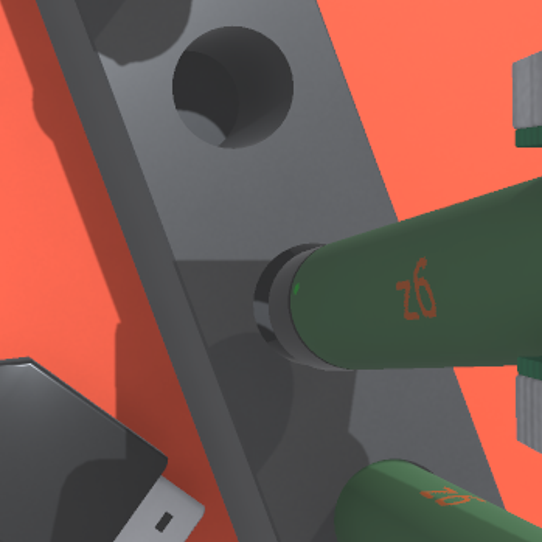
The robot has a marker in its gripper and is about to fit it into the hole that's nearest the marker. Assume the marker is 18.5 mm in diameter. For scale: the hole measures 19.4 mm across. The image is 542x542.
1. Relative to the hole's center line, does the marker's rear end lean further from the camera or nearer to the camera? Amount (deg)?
Nearer, 2.0°
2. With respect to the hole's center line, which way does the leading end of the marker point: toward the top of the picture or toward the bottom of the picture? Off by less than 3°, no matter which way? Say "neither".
Down
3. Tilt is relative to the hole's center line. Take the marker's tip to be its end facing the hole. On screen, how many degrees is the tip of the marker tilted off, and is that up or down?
8.2°, down
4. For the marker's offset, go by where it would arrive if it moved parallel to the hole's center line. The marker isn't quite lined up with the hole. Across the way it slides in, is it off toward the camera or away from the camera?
toward
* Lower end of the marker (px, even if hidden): (326, 308)
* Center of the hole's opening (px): (313, 304)
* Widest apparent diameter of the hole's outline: 122 px
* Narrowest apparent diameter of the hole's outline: 120 px
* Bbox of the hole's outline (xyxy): [253, 243, 374, 365]
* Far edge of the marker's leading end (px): (379, 321)
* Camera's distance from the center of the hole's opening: 19.6 cm
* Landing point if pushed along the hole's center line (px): (307, 304)
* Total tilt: 8.5°
